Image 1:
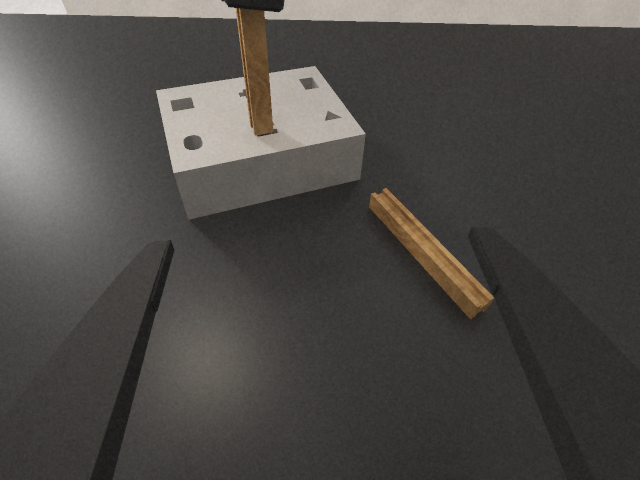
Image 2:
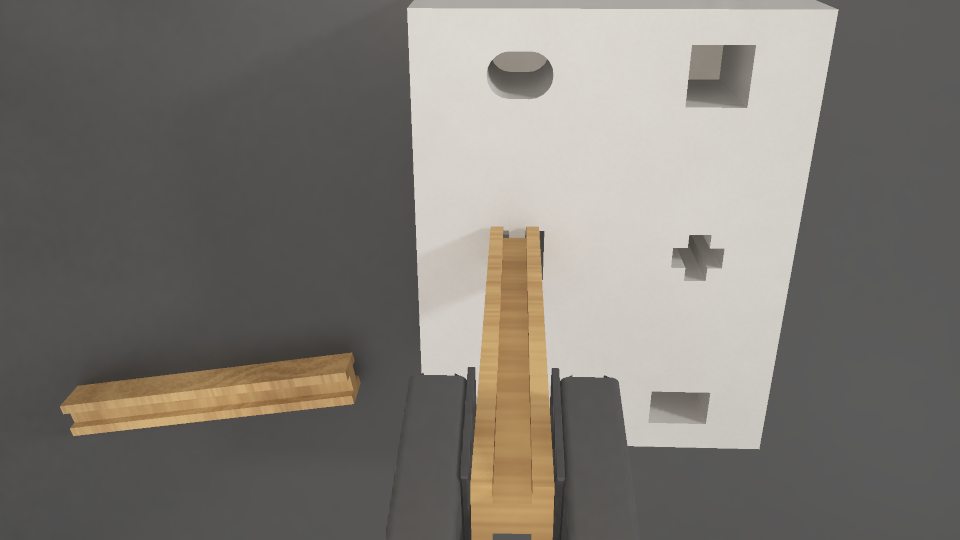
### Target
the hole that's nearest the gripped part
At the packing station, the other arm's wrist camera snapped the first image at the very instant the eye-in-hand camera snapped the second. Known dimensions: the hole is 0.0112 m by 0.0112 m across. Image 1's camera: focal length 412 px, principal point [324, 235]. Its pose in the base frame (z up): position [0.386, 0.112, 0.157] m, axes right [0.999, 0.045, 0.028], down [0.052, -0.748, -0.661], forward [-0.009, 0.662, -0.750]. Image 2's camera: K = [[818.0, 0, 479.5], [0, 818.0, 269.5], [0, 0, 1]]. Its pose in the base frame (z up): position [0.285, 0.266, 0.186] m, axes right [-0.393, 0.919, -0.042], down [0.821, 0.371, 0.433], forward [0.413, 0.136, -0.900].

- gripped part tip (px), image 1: [261, 128]
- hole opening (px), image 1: [265, 128]
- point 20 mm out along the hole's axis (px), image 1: [262, 93]
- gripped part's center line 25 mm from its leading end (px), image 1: [257, 83]
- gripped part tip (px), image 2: [514, 248]
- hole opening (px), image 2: [516, 255]
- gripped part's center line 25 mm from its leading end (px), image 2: [514, 305]
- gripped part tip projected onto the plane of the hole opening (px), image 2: [514, 246]
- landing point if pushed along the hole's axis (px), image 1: [261, 130]
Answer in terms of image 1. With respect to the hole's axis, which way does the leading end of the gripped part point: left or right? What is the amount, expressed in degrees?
0°
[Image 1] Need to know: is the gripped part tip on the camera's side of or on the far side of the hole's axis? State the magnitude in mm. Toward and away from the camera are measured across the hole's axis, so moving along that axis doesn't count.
1 mm to the camera's side
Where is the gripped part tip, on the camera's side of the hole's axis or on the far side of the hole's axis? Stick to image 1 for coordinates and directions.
camera's side
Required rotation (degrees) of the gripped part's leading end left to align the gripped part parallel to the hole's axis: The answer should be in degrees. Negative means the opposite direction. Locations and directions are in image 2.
0
